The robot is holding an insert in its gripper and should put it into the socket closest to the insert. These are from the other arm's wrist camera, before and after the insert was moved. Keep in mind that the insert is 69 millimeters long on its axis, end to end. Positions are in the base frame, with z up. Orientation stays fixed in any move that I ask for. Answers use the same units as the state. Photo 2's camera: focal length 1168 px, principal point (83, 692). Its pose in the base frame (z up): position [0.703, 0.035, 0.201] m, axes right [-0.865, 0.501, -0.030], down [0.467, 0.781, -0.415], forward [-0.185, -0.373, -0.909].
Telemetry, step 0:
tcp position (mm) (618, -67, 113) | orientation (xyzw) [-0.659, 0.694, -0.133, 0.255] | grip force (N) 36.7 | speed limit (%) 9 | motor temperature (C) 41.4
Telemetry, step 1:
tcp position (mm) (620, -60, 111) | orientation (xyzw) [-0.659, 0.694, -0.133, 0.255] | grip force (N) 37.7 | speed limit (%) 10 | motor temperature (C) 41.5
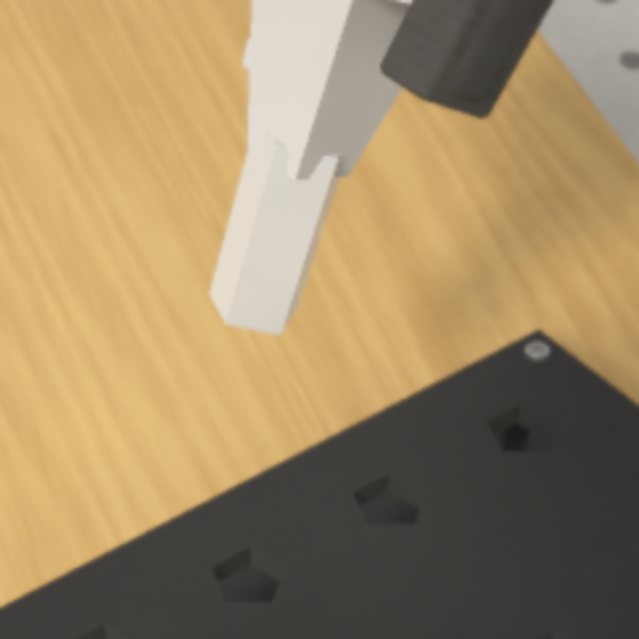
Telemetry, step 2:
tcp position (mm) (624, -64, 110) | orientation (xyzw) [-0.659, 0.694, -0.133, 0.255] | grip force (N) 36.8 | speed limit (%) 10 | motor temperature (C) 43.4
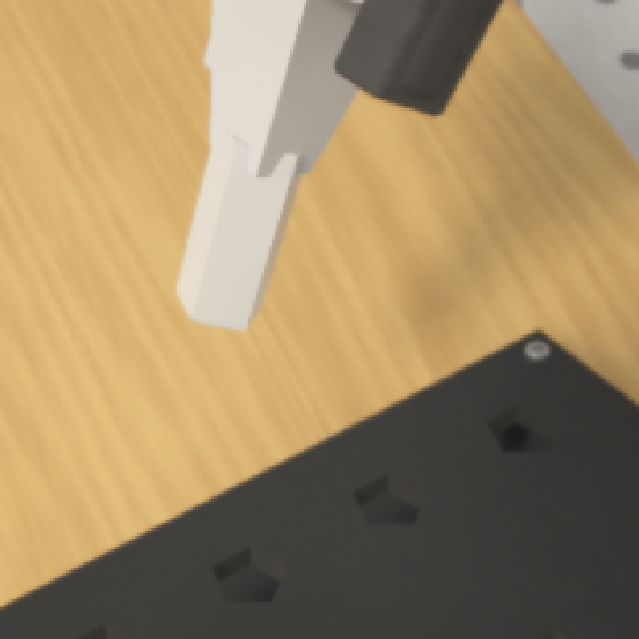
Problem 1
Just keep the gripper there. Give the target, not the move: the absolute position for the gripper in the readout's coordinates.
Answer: (624, -64, 110)
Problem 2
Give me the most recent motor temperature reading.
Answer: 43.4 C
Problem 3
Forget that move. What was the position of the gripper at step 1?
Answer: (620, -60, 111)
